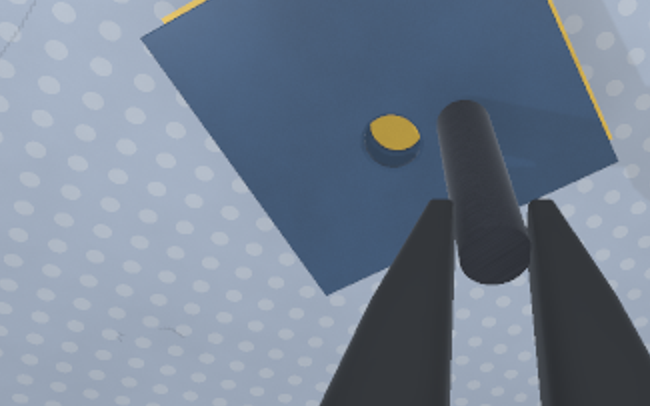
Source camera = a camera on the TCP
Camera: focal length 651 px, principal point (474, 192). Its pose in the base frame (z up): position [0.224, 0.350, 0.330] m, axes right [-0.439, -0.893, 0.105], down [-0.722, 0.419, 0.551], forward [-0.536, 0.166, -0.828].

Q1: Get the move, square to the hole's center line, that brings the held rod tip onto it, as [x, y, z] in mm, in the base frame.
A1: [4.0, 23.7, -0.7]
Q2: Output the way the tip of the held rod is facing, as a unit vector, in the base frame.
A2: [-0.01, 0.03, -1.00]
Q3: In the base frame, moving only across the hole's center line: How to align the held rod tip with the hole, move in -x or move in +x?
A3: +x
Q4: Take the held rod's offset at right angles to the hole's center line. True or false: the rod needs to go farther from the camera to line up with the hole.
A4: True
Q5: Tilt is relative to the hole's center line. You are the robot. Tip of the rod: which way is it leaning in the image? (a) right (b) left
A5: b
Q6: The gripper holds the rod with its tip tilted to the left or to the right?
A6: The tip is tilted to the left.
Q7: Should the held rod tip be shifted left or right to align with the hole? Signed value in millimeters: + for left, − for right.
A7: 22
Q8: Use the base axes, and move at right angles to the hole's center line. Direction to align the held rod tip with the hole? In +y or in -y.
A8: +y
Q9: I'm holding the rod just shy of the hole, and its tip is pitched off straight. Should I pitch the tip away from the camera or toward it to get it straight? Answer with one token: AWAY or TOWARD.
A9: AWAY
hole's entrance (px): (392, 143)
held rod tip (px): (463, 124)
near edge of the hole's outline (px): (394, 116)
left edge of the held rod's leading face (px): (436, 122)
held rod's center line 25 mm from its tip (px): (473, 164)
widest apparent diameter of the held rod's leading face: 54 px
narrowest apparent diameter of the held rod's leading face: 48 px
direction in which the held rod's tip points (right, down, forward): [-0.12, -0.53, 0.84]
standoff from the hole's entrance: 3 mm
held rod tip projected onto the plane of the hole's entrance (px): (463, 121)
